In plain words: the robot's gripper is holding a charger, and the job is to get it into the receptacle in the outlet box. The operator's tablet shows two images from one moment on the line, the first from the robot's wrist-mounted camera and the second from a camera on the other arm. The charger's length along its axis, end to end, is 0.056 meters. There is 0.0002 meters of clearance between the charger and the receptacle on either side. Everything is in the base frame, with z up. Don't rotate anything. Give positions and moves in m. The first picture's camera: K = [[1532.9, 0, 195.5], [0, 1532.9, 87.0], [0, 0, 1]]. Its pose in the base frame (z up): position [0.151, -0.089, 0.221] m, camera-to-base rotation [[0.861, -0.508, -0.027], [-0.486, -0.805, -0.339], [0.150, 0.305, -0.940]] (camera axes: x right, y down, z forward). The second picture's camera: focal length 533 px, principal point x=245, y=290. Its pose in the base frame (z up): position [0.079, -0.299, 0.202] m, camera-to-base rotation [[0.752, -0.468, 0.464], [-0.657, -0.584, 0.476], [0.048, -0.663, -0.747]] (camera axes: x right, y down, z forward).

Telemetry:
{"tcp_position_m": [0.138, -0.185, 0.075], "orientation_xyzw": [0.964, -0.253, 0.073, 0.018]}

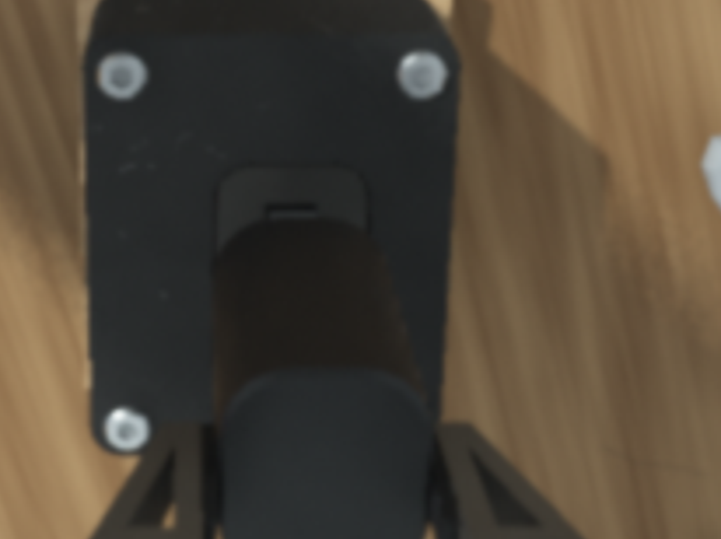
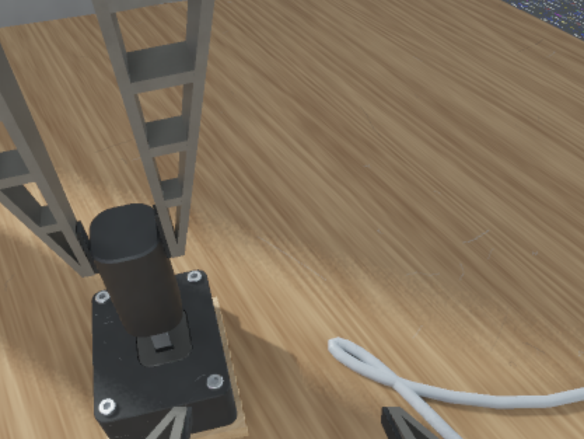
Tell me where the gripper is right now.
[0.138, -0.185, 0.075]
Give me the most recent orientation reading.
[0.964, -0.253, 0.073, 0.018]
